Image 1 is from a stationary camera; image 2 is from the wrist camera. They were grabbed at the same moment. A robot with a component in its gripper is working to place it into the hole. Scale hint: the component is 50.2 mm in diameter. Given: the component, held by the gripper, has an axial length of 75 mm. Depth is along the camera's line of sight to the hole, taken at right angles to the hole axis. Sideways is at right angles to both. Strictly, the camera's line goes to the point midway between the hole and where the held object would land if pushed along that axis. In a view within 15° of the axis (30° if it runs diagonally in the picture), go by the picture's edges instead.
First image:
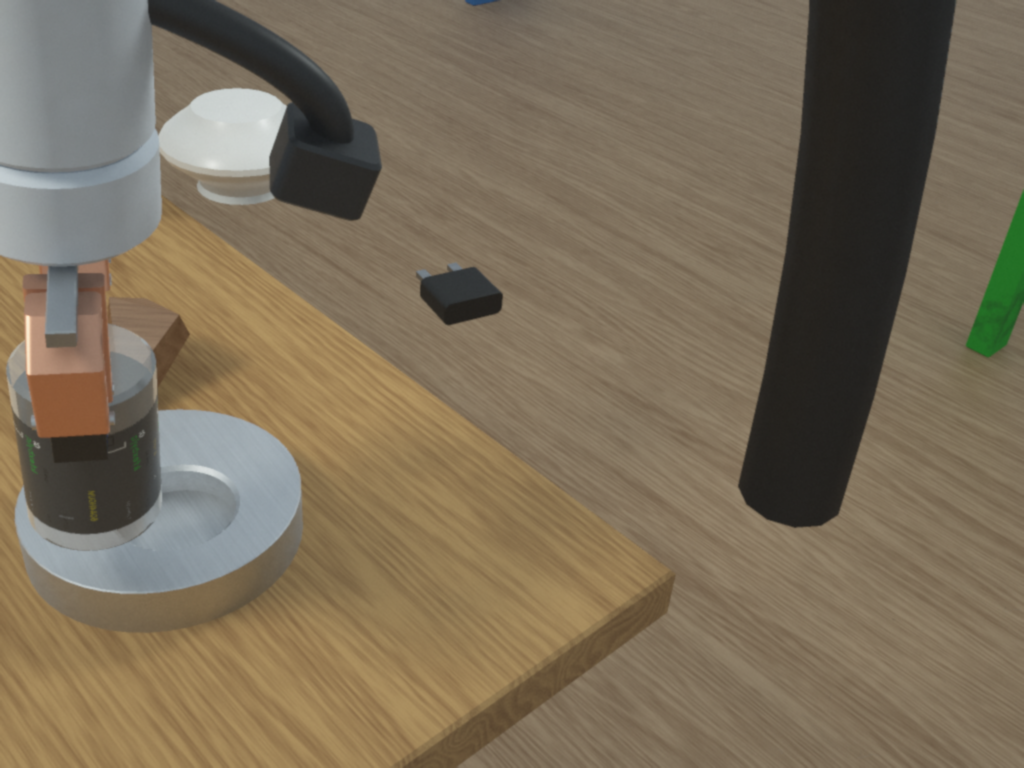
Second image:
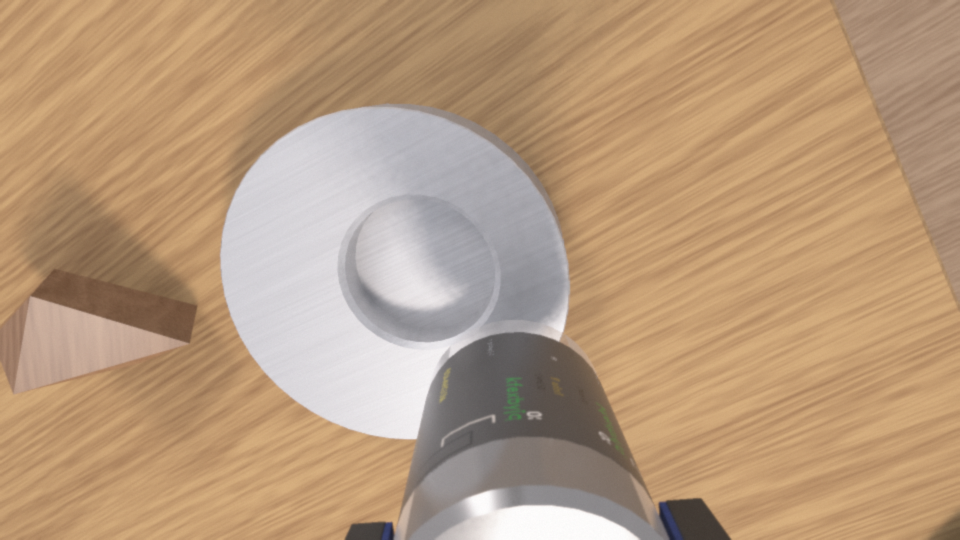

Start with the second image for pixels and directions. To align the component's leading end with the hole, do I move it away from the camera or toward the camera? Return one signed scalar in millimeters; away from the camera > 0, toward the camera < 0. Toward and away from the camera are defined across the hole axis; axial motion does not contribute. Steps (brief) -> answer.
The second image: leading end at [513, 397], hole at [418, 276]
The first image: leading end at [96, 506], hole at [174, 505]
Let g be the gap along the axis, d the offset away from the second image's camera, and s the offset to the right in the second image
s ≈ 39.3 mm
In the second image it looks 17.1 mm out along the axis: 0.4 g + 0.88 d - 0.25 s = 17.1
In the first image it looks 4.4 mm out along the axis: 0.75 g + 0.25 d - 0.61 s = 4.4
Solving: g = 32.6 mm, d = 15.8 mm
So: -15.8
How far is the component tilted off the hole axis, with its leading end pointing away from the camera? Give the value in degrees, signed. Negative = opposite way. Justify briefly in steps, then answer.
Leading end at [513, 397]
50 mm back along its center line: [524, 517]
If it were straight, that would be at [505, 532]
The difference has a component of 18.3 px toward the camera
At about 3.82 px/mm, that's 18.3 / 3.82 = 4.8 mm
Its back end leans asin(4.8 / 50) = 6° that way, so its leading end points away from the camera
So: 6
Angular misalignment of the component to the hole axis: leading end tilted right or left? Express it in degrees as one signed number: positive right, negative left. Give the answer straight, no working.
-3
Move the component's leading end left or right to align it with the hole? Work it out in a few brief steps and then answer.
Leading end at [513, 397], hole at [418, 276]
Gap along the axis ≈ 32.4 mm
Pushed straight in, it lands at [516, 345]
Its miss has a component of 113.3 px right
Scale that way ≈ 2.88 px/mm
Offset = 113.3 / 2.88 = 39.3 mm
So: left
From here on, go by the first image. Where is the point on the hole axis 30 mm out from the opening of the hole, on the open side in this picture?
[167, 453]
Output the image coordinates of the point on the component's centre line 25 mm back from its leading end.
[91, 461]
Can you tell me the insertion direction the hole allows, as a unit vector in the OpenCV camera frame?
[-0.07, 0.81, 0.58]
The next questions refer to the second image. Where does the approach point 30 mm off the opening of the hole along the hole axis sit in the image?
[397, 312]
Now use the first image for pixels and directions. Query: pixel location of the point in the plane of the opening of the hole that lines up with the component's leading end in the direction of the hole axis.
[107, 564]
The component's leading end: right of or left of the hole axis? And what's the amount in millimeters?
left, 30.8 mm
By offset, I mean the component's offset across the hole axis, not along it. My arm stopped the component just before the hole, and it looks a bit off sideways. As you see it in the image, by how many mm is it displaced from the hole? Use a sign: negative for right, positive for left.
+30.8 mm
